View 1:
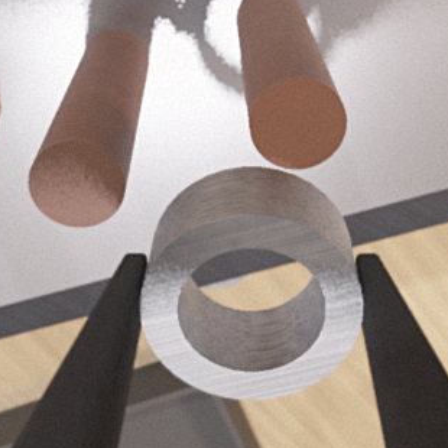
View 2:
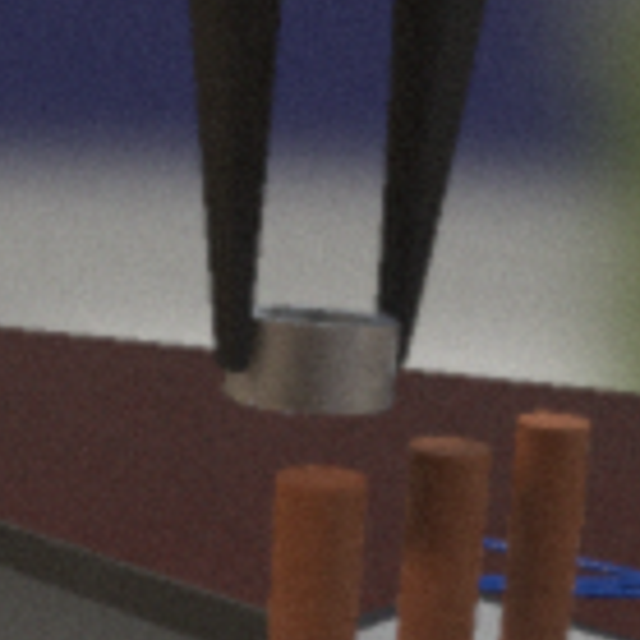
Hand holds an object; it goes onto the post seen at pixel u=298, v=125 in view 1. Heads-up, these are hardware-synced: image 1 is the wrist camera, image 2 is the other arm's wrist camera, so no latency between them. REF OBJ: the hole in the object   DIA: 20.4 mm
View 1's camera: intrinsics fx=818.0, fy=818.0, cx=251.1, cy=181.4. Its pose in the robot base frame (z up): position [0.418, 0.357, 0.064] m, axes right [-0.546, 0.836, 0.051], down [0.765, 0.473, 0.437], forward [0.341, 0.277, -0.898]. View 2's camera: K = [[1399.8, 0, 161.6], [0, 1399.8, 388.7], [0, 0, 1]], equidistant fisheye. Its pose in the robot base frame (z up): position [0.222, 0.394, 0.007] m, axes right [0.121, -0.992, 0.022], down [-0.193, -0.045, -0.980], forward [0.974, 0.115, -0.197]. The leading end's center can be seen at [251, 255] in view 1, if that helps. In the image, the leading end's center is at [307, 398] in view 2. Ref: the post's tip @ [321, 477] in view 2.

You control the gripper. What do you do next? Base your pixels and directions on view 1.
Swing the object's rear end 3° to the right, pivoting on its leading end. Move the object 10 mm to the right and 16 mm nearer to the camera. Then guide it straight on.
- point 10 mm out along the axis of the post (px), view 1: [305, 151]
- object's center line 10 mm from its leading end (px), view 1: [251, 291]
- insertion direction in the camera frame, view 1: [-0.05, -0.44, 0.90]
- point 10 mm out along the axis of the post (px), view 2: [324, 419]
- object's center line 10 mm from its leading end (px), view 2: [312, 343]
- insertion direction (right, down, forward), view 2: [-0.02, 0.98, 0.20]
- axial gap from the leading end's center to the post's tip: 10 mm
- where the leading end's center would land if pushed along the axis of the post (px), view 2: [305, 450]
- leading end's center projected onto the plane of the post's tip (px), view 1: [248, 225]
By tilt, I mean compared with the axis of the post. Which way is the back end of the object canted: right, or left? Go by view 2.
It's canted right.
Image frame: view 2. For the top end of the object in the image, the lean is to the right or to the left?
right
